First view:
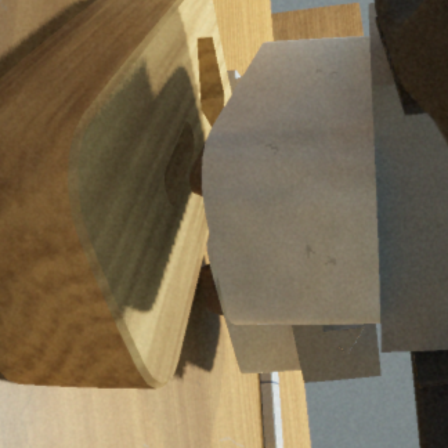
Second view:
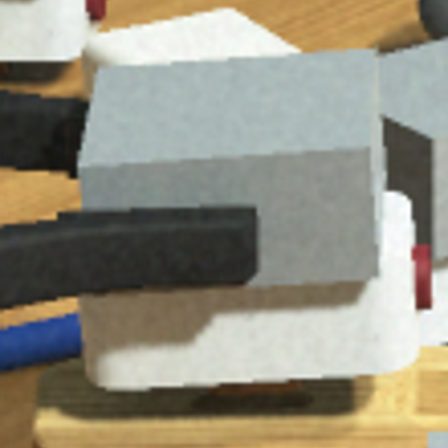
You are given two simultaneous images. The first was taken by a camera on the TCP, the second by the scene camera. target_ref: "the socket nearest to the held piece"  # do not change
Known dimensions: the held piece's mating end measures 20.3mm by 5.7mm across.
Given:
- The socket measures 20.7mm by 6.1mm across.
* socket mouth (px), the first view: (180, 160)
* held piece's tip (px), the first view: (202, 163)
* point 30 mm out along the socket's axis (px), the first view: (367, 139)
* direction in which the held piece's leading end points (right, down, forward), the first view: [-0.99, 0.05, 0.10]
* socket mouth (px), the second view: (252, 401)
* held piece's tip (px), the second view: (258, 387)
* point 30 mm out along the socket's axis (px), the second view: (248, 232)
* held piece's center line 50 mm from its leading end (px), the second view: (229, 108)
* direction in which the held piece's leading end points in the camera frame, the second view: [0.12, 0.88, 0.46]
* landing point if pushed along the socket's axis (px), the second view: (258, 404)
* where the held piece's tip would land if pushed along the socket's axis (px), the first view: (184, 165)
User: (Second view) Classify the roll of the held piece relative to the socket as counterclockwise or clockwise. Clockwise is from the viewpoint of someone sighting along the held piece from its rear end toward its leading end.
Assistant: clockwise
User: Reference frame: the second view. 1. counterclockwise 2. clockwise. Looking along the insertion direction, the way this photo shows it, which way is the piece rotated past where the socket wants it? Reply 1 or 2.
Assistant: 2
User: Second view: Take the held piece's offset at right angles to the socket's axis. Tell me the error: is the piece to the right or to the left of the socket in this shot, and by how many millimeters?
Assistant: To the right, 1 millimeter
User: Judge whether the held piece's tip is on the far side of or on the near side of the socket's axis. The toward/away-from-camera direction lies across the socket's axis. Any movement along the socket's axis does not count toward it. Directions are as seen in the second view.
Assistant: near side
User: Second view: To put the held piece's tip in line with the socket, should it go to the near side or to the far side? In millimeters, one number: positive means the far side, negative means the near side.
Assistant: 1
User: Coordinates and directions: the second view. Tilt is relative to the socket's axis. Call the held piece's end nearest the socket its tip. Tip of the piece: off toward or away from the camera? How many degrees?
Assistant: Away, 3°
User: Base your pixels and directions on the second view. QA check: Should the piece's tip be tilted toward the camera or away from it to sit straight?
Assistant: The tip should be tilted 3° toward the camera.
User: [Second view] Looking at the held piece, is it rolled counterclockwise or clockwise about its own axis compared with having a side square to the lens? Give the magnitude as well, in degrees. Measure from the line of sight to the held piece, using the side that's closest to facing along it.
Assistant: clockwise, 5 deg
